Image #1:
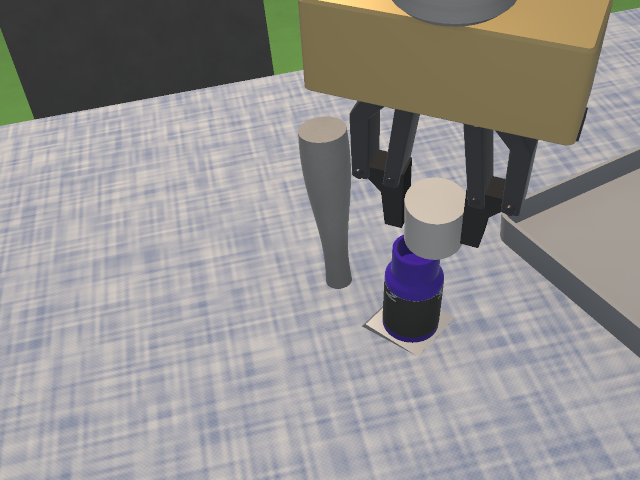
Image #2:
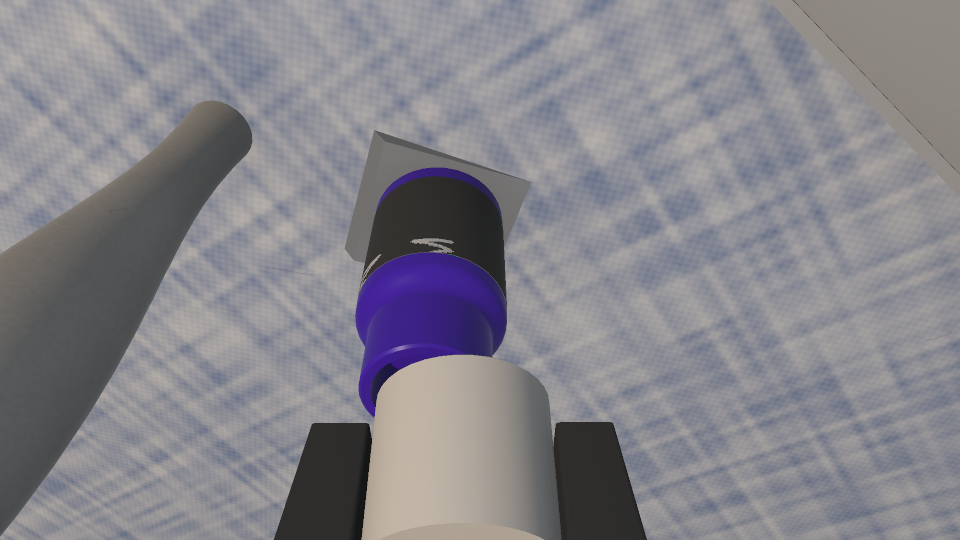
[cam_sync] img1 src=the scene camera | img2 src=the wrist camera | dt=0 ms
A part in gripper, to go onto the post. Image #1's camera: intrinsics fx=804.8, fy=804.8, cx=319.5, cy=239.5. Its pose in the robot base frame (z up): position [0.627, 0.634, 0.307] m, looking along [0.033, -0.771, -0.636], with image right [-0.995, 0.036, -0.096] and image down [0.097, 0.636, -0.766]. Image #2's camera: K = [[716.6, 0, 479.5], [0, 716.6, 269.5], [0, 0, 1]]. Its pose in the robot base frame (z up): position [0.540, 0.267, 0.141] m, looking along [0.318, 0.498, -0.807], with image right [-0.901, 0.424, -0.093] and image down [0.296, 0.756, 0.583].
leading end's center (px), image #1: (433, 236)
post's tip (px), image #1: (416, 248)
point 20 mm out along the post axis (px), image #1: (419, 217)
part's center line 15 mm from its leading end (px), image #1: (434, 216)
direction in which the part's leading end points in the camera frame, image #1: [0.07, 0.62, 0.78]
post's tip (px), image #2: (425, 394)
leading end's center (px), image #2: (463, 405)
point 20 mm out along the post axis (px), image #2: (418, 493)
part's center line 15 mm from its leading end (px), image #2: (462, 492)
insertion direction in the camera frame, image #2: [0.00, -0.61, 0.79]
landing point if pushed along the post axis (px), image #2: (463, 377)
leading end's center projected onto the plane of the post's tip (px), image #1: (432, 246)
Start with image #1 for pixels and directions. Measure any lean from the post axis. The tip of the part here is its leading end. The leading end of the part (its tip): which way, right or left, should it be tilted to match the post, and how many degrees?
Left, 2°
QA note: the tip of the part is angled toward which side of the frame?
Right
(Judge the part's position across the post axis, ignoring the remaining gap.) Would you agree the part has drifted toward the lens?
No
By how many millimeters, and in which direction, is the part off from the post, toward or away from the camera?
2 mm away from the camera
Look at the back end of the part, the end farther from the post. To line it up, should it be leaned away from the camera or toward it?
Away
